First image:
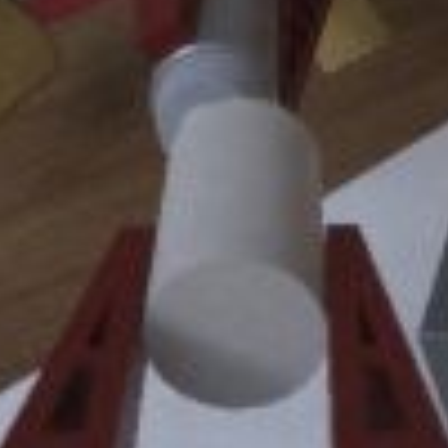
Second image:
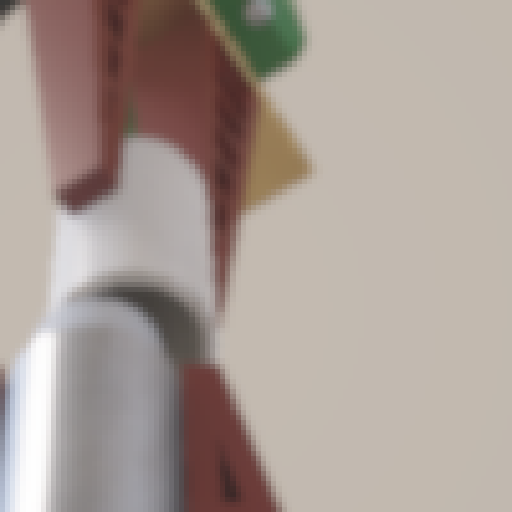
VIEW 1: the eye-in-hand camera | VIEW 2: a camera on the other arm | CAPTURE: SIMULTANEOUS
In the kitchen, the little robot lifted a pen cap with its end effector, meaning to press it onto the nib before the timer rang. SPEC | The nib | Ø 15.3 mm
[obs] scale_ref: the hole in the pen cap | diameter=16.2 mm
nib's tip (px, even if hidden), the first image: (207, 149)
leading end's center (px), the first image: (244, 164)
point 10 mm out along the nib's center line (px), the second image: (99, 284)
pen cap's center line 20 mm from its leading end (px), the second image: (133, 262)
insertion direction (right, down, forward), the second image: [0.01, 0.50, -0.87]
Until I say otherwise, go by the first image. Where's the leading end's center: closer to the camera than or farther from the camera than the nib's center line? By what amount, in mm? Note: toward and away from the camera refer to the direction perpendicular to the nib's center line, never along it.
1 mm farther
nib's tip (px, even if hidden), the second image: (97, 329)
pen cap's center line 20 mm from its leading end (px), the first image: (239, 250)
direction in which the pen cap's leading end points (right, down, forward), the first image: [0.01, -0.50, 0.87]
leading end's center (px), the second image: (132, 346)
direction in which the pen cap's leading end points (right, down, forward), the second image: [0.01, 0.50, -0.87]
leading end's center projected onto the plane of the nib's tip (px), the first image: (245, 159)
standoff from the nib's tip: 2 mm
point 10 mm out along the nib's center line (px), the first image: (203, 188)
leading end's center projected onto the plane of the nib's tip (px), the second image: (132, 354)
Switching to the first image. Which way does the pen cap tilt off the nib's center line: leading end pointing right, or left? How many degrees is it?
0°
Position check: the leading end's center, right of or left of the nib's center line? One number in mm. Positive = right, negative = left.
5
